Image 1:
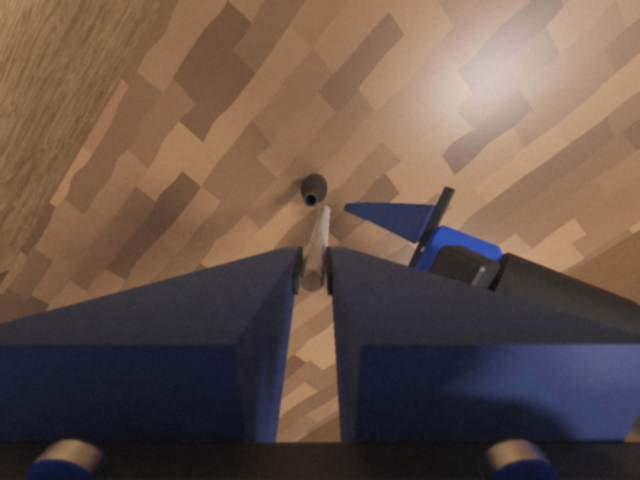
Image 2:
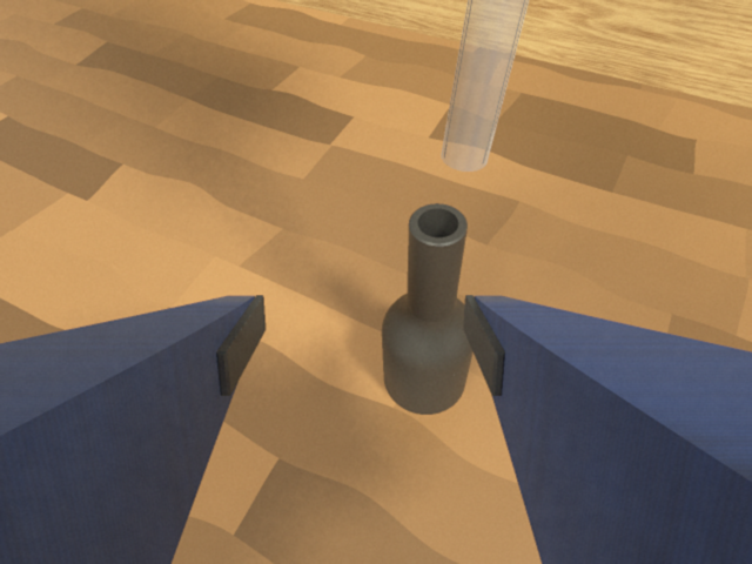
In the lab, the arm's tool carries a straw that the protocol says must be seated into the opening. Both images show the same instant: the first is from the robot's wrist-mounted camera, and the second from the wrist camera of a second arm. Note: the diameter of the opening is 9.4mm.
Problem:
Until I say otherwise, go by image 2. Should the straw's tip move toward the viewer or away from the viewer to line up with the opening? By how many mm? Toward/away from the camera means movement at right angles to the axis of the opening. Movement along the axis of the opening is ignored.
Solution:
away, 12.4 mm

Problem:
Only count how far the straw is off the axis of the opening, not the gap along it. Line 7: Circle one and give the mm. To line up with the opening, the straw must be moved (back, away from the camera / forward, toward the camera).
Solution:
Back, away from the camera, 12.4 mm

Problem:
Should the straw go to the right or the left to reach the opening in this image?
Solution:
The left

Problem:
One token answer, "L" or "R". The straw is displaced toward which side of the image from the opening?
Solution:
R

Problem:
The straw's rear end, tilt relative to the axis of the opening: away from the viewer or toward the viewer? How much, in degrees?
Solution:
away, 3.3°

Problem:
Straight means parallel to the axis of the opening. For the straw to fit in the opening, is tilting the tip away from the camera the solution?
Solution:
Yes

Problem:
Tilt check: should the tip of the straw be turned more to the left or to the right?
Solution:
right
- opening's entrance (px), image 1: [310, 199]
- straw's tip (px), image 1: [324, 210]
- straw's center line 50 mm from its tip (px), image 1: [322, 224]
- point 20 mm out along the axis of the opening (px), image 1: [309, 205]
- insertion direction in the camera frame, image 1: [0.03, -0.36, 0.93]
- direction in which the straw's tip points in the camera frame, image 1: [0.05, -0.28, 0.96]
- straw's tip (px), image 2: [464, 157]
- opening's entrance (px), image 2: [438, 222]
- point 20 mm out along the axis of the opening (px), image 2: [444, 151]
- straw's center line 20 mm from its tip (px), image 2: [490, 36]
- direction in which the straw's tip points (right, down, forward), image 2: [-0.05, 0.64, 0.76]
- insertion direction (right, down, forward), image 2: [0.03, 0.61, 0.79]
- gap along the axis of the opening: 28.8 mm
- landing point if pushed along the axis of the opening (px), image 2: [450, 265]
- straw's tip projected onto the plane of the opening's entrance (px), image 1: [325, 202]

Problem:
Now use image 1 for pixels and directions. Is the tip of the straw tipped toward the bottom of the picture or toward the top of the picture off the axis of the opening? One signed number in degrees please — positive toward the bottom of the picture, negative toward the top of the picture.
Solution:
5.2

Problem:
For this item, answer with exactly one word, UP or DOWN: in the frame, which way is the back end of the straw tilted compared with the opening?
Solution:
UP

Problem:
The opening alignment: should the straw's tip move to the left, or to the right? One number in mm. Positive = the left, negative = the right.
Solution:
12.7

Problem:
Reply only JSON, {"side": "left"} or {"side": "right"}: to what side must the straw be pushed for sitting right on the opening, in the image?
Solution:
{"side": "left"}
